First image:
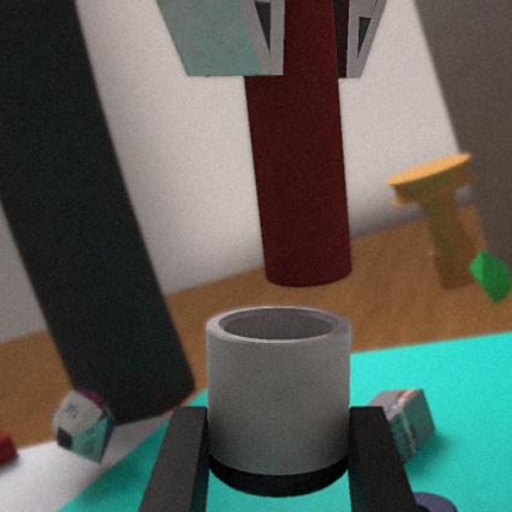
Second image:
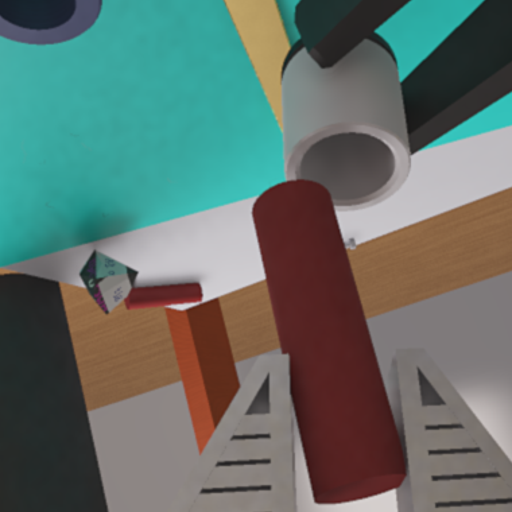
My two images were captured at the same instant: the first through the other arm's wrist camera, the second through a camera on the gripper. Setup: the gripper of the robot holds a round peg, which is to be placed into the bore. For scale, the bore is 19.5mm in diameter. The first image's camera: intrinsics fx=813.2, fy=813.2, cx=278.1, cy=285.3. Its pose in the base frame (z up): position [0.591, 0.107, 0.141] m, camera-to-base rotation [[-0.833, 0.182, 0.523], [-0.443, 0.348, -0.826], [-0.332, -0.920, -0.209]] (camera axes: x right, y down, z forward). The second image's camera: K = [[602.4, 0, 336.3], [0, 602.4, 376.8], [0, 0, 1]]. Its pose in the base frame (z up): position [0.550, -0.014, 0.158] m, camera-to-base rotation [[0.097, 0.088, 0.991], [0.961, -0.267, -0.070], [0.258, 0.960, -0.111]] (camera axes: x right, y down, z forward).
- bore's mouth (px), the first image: (278, 322)
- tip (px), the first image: (308, 272)
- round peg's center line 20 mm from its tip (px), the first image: (299, 167)
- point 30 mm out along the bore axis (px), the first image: (278, 150)
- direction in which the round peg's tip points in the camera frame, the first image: [0.10, 0.93, 0.34]
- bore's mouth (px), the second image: (348, 172)
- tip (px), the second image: (292, 208)
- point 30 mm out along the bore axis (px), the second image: (359, 301)
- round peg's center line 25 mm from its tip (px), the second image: (318, 315)
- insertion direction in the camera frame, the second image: [-0.06, -0.92, 0.38]
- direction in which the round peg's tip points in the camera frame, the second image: [-0.23, -0.90, 0.37]
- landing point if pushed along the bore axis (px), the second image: (290, 180)
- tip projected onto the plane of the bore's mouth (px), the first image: (308, 308)
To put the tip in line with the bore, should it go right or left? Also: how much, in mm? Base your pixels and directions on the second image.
right, 11.7 mm
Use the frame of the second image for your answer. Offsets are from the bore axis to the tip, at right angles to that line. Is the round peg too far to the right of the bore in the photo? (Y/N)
N
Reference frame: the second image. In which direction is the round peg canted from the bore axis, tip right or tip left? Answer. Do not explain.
left
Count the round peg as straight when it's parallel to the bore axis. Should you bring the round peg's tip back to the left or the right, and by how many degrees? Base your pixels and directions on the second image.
The right, 9°
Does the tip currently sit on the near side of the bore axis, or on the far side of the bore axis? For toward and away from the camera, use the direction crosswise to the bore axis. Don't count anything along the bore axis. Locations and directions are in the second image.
far side
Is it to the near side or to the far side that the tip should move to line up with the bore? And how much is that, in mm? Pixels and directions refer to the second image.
near side, 1.4 mm
